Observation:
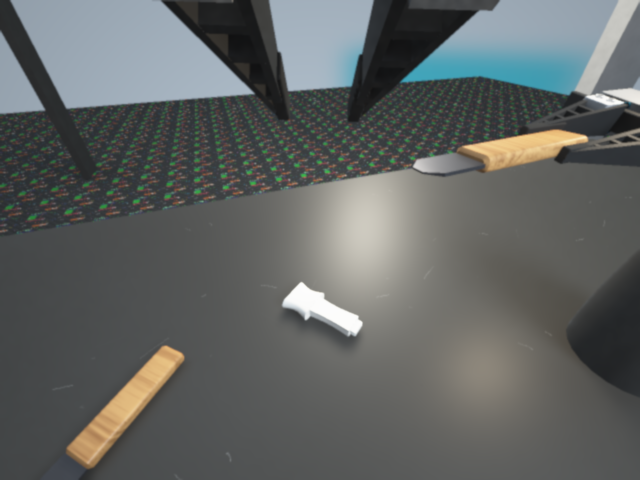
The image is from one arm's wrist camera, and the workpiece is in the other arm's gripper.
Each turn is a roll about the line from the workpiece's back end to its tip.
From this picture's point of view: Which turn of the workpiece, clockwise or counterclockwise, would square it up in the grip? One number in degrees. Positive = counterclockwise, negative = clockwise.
-11
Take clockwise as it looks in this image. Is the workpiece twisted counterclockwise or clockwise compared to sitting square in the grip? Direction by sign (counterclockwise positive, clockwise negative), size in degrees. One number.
11
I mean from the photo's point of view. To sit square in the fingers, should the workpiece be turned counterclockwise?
No
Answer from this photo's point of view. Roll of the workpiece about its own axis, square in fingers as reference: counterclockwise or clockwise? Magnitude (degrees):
Counterclockwise, 11°
